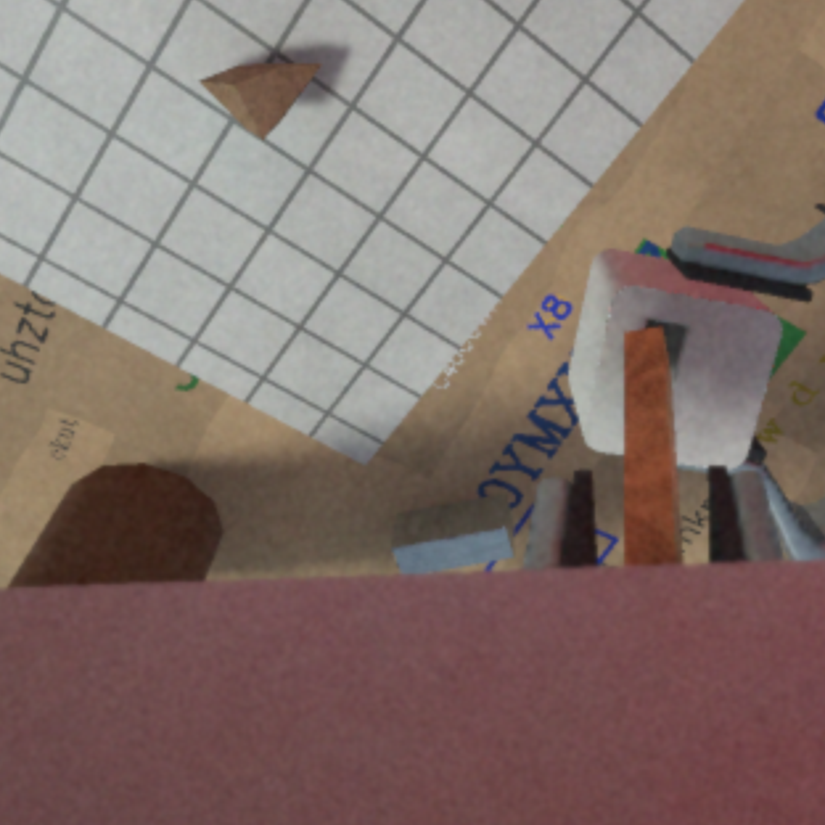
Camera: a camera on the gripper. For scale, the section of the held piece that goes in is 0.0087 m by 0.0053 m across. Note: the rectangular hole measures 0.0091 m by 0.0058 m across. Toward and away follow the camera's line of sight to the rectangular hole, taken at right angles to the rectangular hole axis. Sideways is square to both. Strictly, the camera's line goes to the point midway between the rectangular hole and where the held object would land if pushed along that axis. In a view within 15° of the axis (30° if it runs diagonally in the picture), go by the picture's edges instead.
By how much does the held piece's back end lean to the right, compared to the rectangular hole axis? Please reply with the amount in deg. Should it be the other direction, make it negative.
-15.9
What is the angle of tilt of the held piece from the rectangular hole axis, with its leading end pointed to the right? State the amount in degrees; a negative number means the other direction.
15.9
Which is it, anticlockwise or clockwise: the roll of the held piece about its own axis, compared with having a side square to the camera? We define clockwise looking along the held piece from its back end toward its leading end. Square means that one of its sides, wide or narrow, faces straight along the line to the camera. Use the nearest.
anticlockwise
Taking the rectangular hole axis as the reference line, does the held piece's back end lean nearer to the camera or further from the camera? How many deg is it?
further, 14.0 degrees
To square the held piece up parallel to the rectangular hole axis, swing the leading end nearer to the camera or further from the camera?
further
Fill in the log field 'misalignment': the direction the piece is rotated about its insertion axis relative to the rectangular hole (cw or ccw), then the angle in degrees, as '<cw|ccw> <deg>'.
ccw 23.7
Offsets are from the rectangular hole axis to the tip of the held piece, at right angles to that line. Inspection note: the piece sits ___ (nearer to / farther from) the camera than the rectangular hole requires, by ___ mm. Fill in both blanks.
Nearer to, 1.6 mm
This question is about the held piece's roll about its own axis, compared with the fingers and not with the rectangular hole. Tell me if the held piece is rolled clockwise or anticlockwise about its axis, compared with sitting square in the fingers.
anticlockwise
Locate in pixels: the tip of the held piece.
(647, 354)
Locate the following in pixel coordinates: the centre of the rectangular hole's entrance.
(660, 354)
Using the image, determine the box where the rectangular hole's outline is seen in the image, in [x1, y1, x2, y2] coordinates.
[633, 319, 687, 387]
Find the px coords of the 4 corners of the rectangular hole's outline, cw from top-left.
(647, 319), (687, 327), (672, 387), (633, 381)
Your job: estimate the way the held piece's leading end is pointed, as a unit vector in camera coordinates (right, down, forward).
[-0.03, -0.66, 0.75]
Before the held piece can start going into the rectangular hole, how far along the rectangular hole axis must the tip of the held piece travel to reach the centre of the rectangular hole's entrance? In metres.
0.0020 m
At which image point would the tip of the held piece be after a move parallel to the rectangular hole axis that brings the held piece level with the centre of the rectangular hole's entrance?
(645, 350)
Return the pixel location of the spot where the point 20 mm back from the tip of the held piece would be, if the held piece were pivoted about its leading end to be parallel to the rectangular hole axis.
(675, 405)
